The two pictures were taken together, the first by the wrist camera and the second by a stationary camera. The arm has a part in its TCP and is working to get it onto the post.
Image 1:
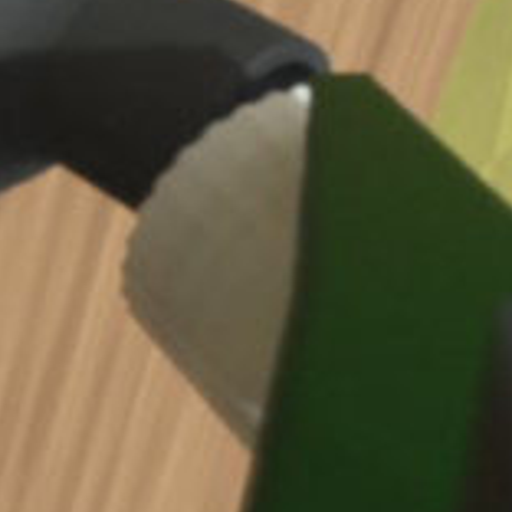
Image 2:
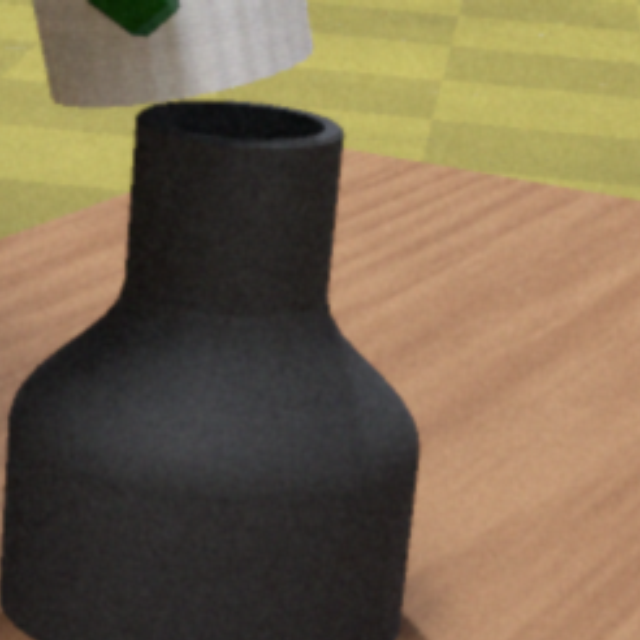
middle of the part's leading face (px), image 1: (251, 218)
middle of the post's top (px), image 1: (260, 151)
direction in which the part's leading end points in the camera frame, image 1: [-0.52, -0.62, 0.59]
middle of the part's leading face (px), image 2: (181, 73)
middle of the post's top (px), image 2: (240, 120)
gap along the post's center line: 0.41 cm
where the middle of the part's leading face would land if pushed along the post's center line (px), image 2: (178, 117)
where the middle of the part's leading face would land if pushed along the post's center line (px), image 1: (213, 194)
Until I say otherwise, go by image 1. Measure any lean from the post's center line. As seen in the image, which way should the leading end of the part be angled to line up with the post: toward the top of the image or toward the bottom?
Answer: bottom
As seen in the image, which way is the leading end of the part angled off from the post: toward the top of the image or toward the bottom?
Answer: top
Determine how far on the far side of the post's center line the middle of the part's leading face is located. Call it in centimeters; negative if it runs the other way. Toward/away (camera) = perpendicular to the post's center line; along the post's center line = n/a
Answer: -0.31
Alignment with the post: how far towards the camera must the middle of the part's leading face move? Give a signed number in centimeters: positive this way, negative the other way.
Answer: -0.31
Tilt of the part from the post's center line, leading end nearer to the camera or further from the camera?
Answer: further
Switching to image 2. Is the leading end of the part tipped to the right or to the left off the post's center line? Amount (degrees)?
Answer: 14° right
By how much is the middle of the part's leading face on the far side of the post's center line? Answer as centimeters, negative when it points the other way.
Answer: -0.05
